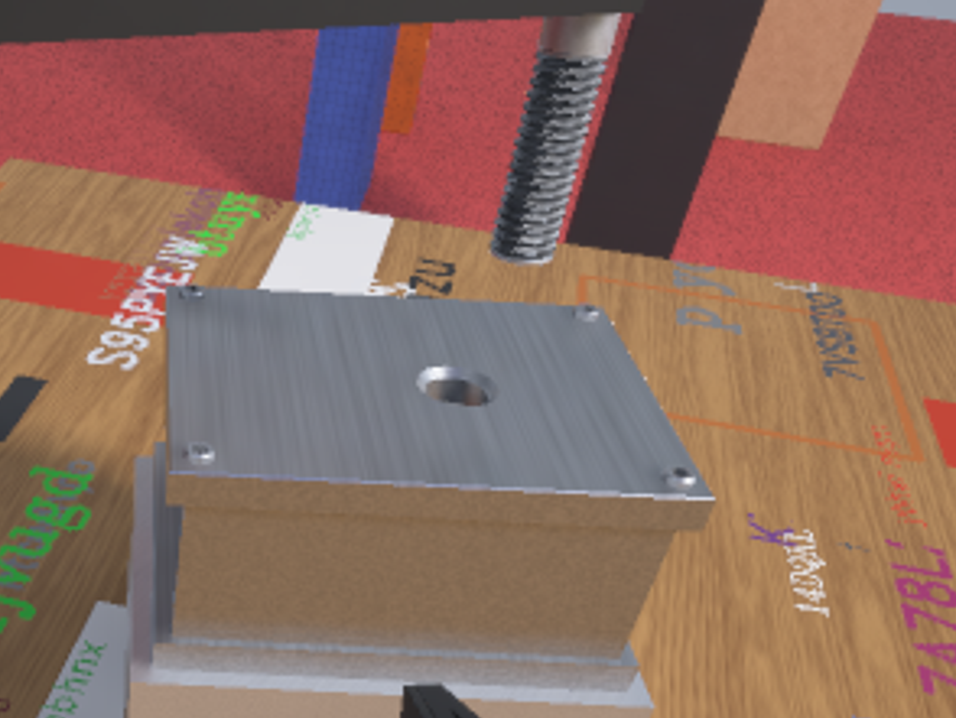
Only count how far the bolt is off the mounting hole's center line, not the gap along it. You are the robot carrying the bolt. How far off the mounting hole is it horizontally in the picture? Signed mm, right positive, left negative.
+4.8 mm
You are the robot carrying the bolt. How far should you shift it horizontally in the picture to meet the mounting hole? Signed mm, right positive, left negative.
-4.8 mm
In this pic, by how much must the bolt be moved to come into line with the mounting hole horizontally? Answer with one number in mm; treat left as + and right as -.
+4.8 mm
